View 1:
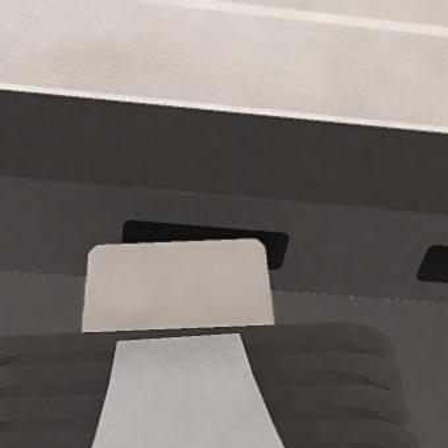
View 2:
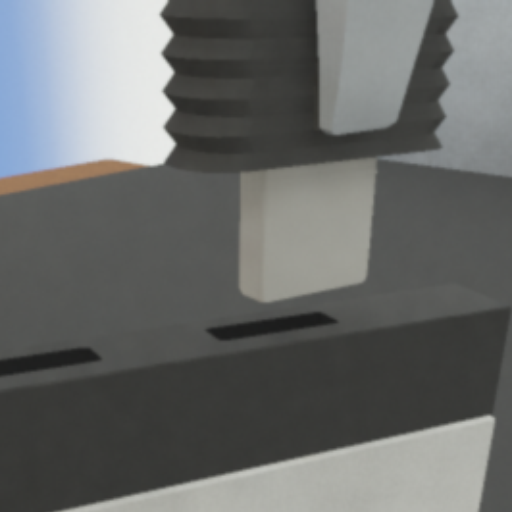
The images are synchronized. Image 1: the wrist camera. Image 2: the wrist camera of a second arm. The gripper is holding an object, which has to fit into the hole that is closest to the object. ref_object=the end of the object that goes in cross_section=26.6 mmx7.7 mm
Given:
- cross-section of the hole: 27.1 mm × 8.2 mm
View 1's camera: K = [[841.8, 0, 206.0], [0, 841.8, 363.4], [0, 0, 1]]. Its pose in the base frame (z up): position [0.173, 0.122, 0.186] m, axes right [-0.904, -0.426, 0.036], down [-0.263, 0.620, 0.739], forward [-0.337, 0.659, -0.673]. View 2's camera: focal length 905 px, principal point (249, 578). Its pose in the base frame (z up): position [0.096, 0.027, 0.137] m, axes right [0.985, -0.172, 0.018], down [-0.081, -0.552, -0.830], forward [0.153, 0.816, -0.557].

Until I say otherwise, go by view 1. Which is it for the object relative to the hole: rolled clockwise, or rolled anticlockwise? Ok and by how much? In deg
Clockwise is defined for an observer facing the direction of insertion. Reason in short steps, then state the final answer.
Across its leading end, its midline runs from (95, 263) to (259, 257)
Matched to the hole, that would run from (95, 254) to (258, 266)
So it's rolled about 9° anticlockwise
Final answer: 9 degrees anticlockwise
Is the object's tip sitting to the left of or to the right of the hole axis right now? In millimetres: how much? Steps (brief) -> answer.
Leading end at (177, 260), hole at (204, 245)
Gap along the axis ≈ 7.8 mm
Pushed straight in, it lands at (177, 228)
Its miss has a component of 27.1 px to the left
Scale that way ≈ 6.18 px/mm
Offset = 27.1 / 6.18 = 4.4 mm
Final answer: 4.4 mm left
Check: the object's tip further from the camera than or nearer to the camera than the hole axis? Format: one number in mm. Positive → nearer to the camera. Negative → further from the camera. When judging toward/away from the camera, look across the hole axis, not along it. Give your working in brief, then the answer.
View 1: leading end at (177, 260), hole at (204, 245)
View 2: leading end at (304, 287), hole at (272, 325)
Let g be the gap along the axis, d the offset away from view 1's camera, and s the offset to the right in view 1
s ≈ -4.4 mm
In view 1 it looks 2.0 mm out along the axis: 0.64 g + 0.77 d + 0.02 s = 2.0
In view 2 it looks 7.3 mm out along the axis: 0.95 g + 0.25 d - 0.19 s = 7.3
Solving: g = 7.8 mm, d = -3.8 mm
Final answer: 3.8
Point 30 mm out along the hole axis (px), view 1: (212, 384)
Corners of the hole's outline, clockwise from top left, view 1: (123, 219), (290, 232), (281, 270), (120, 258)
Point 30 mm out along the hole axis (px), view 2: (278, 161)
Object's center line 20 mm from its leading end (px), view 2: (310, 175)
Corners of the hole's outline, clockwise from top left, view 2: (202, 329), (320, 311), (341, 322), (220, 341)
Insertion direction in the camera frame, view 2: [-0.02, 0.83, 0.56]
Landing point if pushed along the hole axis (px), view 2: (302, 327)
